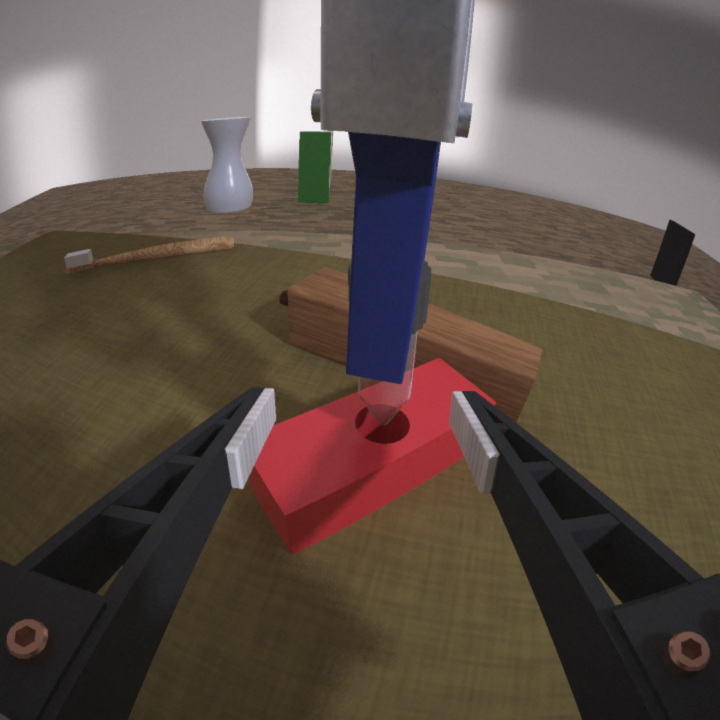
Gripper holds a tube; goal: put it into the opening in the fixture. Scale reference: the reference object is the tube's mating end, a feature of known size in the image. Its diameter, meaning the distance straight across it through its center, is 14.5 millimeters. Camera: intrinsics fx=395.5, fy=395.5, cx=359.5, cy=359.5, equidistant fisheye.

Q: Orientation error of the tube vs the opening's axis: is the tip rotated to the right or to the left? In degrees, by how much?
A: Right, 4°
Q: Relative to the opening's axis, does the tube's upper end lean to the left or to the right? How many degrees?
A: Left, 4°
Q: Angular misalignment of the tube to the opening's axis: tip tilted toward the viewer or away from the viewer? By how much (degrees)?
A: Away, 5°
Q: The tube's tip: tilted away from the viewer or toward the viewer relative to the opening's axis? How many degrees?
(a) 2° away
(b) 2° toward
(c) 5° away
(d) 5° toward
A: c
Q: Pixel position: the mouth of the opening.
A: (382, 423)
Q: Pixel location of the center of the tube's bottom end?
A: (383, 420)
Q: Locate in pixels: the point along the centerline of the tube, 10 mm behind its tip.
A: (384, 397)
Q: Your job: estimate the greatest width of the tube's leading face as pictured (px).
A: 12 px
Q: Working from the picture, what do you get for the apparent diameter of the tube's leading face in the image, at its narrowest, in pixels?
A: 9 px
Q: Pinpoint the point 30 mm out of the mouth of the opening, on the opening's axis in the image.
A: (394, 340)
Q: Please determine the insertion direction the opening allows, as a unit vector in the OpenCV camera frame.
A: [-0.07, 0.80, 0.60]
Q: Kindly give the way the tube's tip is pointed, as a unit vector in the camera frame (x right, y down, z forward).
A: [0.01, 0.75, 0.67]
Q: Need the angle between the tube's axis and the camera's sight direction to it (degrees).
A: 39°
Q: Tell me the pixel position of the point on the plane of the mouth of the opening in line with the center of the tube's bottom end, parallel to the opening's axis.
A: (382, 422)
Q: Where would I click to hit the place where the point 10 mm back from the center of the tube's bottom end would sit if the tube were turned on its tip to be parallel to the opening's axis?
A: (386, 395)
